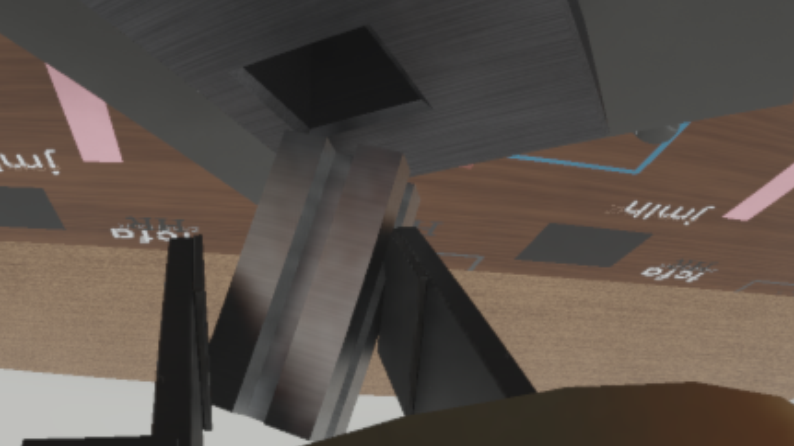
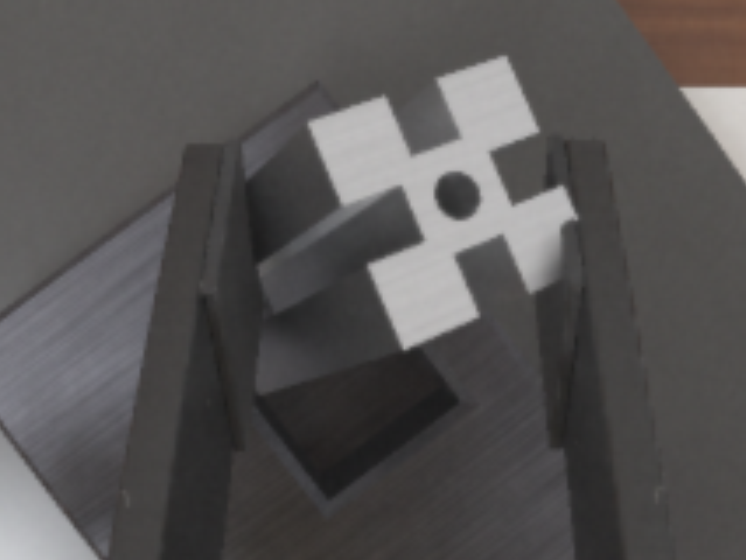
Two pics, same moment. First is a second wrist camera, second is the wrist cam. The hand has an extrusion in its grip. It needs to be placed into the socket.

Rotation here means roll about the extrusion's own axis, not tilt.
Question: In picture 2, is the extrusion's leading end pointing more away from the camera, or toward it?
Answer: Away
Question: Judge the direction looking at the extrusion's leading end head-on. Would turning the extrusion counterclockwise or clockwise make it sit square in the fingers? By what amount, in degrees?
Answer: 24.4 deg counterclockwise
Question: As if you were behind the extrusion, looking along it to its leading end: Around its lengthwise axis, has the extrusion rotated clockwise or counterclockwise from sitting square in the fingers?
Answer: Counterclockwise
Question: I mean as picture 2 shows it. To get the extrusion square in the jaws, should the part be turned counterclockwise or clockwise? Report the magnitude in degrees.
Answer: 24.4 deg clockwise
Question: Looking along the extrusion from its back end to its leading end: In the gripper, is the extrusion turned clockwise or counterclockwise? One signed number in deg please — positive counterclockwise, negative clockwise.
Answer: +24.4
